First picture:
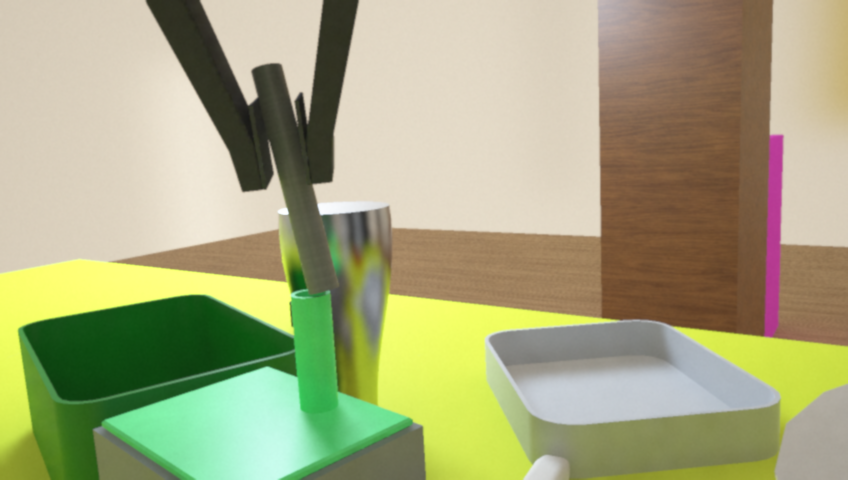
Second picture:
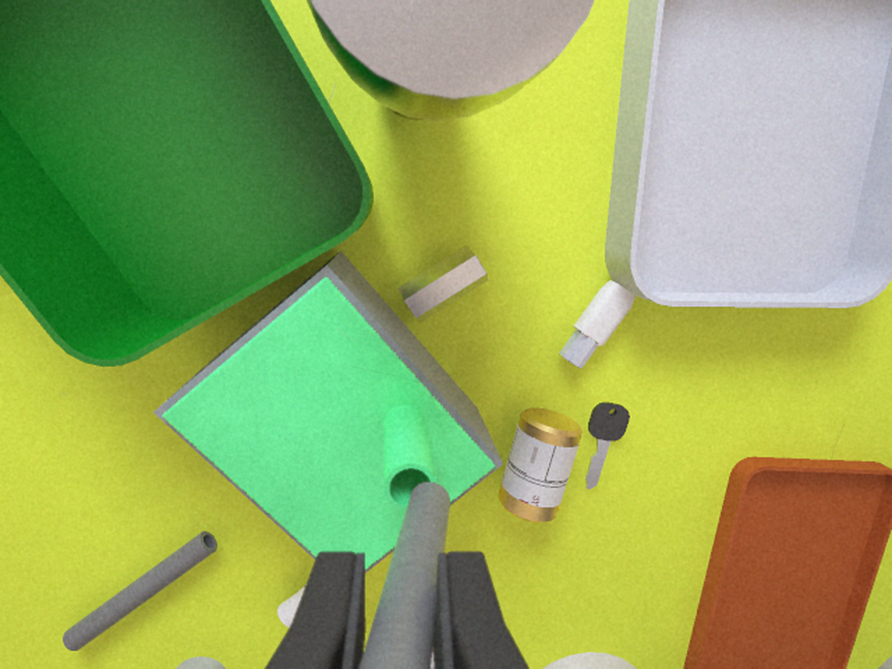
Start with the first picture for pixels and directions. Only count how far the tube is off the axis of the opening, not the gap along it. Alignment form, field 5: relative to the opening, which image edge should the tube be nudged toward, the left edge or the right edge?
Left edge
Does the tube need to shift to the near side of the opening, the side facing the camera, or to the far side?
far
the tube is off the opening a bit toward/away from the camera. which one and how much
toward, 4.1 mm
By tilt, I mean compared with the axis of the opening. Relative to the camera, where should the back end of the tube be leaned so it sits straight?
Toward the camera
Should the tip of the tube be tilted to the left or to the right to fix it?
The tip should be tilted to the left.
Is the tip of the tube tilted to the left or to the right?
The tip is tilted to the right.
